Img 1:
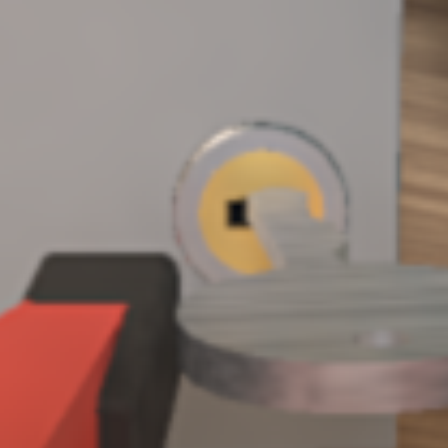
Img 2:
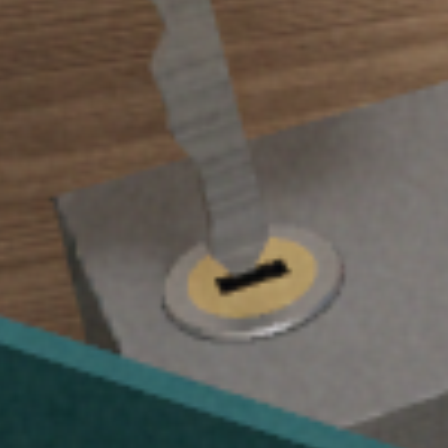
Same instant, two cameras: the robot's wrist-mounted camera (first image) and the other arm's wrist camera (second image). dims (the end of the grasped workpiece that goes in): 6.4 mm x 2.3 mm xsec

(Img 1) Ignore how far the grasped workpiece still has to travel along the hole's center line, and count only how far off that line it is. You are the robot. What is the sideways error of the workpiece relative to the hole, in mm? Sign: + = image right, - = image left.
+1.3 mm
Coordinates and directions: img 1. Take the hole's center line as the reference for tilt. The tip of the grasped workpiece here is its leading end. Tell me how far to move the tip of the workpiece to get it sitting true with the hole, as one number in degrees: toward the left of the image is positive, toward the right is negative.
-3°
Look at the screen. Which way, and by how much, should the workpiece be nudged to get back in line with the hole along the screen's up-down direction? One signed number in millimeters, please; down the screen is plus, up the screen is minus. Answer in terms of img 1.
+2.0 mm
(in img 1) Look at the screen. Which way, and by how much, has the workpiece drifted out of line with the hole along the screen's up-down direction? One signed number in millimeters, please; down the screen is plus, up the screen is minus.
-2.0 mm
